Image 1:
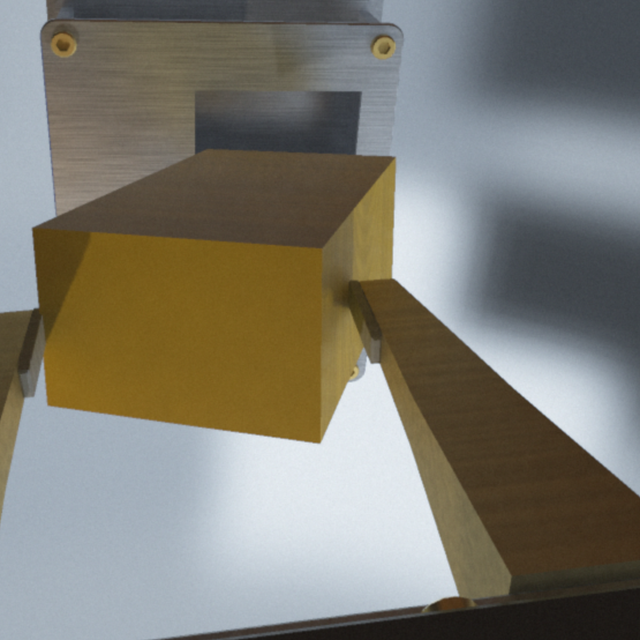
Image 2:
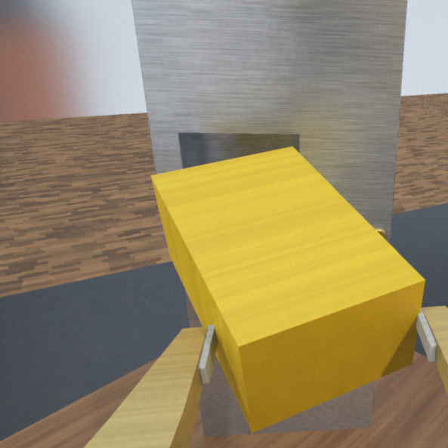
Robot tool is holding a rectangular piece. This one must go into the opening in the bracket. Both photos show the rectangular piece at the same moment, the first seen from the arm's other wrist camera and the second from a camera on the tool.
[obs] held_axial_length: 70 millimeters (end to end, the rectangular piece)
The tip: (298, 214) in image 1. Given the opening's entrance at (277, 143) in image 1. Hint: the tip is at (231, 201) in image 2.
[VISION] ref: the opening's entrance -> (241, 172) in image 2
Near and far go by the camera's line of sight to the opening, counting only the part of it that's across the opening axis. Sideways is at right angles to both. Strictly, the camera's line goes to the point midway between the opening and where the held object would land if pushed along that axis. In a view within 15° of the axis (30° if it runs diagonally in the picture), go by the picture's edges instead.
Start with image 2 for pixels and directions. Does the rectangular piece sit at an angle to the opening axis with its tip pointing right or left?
left
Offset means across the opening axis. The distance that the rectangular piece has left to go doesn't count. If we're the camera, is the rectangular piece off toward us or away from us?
toward us
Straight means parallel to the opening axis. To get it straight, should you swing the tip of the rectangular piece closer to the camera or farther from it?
farther
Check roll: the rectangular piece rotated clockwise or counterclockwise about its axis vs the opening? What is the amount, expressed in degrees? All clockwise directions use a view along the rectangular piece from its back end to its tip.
4° counterclockwise
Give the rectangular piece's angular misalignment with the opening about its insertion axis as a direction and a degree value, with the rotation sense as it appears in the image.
anticlockwise 4 deg
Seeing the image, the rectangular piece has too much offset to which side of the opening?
The left
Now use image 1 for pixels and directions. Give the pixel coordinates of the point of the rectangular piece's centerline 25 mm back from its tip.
(266, 245)
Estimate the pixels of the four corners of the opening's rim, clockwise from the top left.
(194, 90), (362, 91), (352, 192), (194, 194)
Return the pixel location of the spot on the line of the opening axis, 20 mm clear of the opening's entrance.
(287, 174)
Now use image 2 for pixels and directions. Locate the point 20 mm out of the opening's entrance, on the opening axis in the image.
(236, 189)
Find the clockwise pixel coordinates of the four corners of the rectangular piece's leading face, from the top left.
(150, 175), (292, 146), (296, 222), (169, 256)
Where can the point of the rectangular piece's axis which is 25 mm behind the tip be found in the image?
(261, 245)
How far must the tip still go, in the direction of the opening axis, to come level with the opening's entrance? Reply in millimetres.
38 mm
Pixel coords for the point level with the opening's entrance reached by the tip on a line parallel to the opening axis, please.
(241, 166)
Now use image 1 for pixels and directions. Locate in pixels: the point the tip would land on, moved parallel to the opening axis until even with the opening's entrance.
(276, 150)
